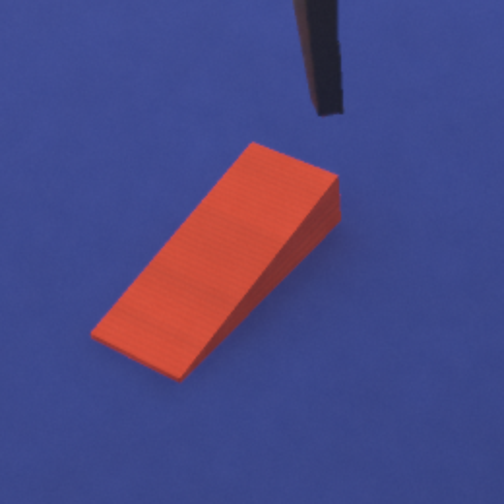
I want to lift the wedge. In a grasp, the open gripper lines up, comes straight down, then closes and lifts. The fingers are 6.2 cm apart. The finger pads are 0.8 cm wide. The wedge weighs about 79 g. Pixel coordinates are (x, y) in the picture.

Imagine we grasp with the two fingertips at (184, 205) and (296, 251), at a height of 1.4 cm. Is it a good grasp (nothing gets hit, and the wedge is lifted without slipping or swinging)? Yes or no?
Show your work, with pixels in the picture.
Way in: clear.
The fingers overlap it by 0.6 cm from their tips.
Width at the pads: 4.8 cm
Once gripped, the pads press on it head-on.
Weight: about 79 g
Center of mass: (241, 241), 0.3 cm horizontally from the middle of where it's gripped
The pads can hold that.
Answer: Yes
